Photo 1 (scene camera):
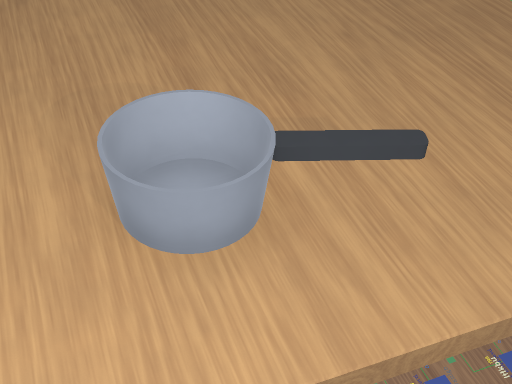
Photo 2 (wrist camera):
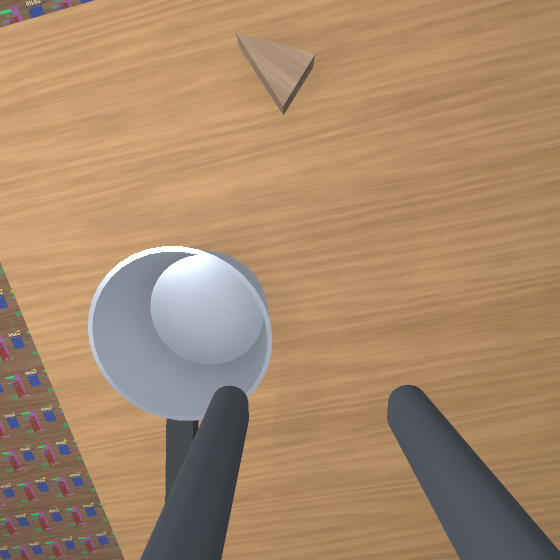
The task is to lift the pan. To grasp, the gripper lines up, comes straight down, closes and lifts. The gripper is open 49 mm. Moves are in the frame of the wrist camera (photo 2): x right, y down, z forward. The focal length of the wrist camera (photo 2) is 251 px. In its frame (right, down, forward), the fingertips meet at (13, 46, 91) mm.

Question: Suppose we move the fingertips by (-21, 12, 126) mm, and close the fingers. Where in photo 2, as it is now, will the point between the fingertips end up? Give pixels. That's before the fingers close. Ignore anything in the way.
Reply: (270, 347)

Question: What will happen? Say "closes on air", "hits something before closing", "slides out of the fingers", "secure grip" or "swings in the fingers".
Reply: swings in the fingers

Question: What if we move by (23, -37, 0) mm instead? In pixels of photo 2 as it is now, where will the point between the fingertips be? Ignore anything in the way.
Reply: (379, 303)

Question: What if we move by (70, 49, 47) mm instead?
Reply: (433, 452)

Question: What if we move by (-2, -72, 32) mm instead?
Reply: (303, 225)

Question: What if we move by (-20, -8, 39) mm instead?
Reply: (267, 352)
